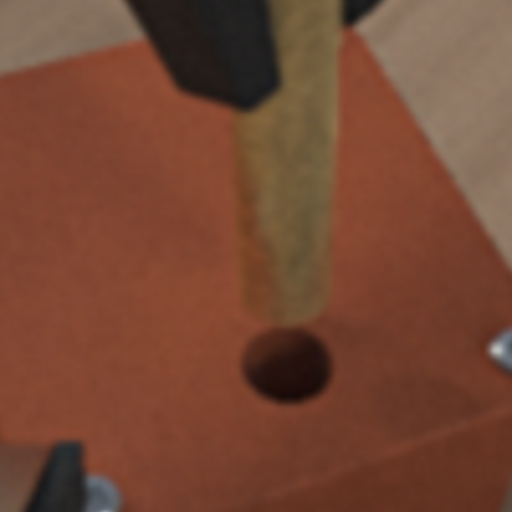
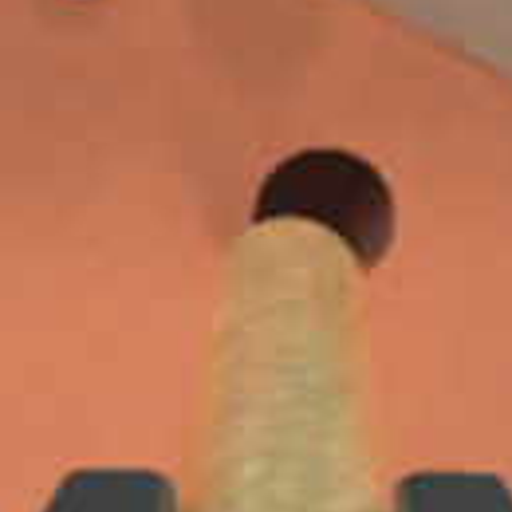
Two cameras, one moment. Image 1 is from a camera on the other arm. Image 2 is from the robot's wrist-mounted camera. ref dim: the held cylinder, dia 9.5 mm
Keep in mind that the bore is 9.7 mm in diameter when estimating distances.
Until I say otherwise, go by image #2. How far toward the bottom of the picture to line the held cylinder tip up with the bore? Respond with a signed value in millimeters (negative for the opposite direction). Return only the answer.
-3.0
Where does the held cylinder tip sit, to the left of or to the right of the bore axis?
left
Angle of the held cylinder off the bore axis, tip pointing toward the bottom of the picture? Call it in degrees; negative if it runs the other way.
-6.5
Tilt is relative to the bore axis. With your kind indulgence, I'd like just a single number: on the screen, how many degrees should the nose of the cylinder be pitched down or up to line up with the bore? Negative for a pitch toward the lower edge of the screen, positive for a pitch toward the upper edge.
-6.5°
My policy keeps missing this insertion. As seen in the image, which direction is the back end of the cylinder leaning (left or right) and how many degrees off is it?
Left, 1.7 degrees
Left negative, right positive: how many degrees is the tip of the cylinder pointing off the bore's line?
1.7°
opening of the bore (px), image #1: (287, 365)
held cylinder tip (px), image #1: (285, 289)
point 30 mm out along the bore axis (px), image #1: (310, 172)
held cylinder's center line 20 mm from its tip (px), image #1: (284, 140)
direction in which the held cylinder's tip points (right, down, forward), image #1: [-0.03, 0.63, 0.77]
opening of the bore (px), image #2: (324, 218)
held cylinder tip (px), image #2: (287, 291)
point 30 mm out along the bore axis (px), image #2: (353, 348)
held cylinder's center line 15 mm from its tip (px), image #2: (286, 394)
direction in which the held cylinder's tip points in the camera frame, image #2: [0.01, -0.14, 0.99]
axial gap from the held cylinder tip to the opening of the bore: 7.8 mm
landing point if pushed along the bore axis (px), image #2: (284, 262)
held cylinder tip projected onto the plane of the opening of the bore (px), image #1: (280, 333)
